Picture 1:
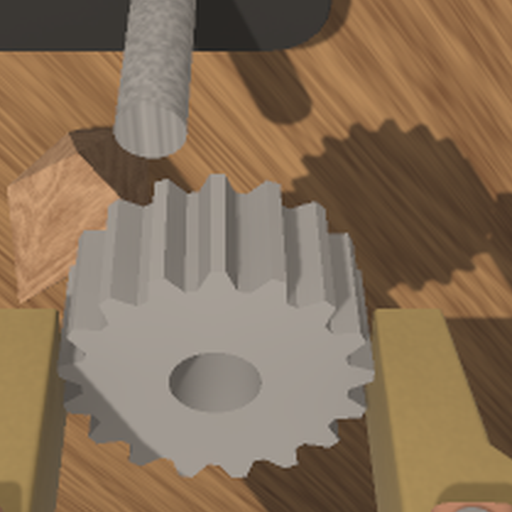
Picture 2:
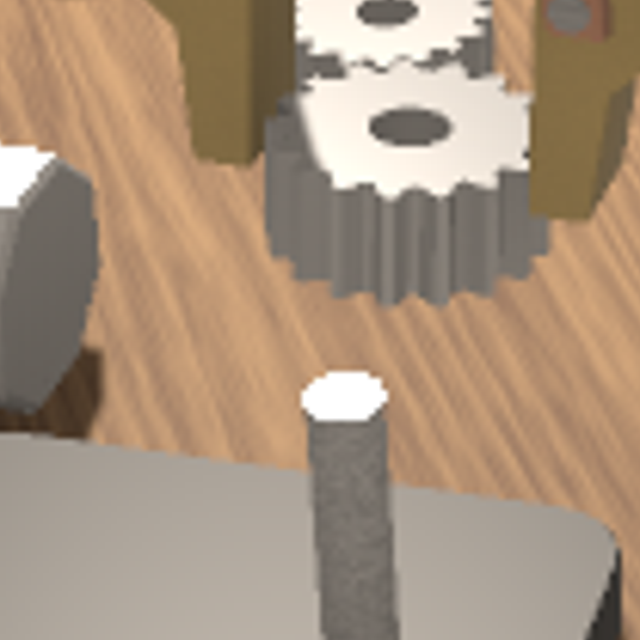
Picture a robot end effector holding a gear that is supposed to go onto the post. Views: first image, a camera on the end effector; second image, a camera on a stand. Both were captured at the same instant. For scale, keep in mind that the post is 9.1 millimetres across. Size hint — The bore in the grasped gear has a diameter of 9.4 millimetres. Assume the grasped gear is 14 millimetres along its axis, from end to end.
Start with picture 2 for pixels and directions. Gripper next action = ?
Swing the gear's tail end 3.5 deg left and 4.0 deg closer to the camera, pivoting on its leading end. Move the gear 8.4 mm left and 2.7 mm farther from the camera. Then push it straight on.

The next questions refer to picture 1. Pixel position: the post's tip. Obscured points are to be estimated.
(150, 132)

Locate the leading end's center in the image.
(214, 282)

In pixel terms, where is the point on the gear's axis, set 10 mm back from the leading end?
(215, 354)

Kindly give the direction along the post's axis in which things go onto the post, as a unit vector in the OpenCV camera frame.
[0.04, -0.66, 0.75]

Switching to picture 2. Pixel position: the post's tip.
(344, 397)

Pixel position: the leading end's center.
(408, 235)

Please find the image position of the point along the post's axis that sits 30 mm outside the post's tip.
(329, 177)

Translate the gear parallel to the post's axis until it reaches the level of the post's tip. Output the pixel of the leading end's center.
(418, 406)

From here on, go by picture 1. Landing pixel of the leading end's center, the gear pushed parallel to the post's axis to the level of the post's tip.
(220, 131)
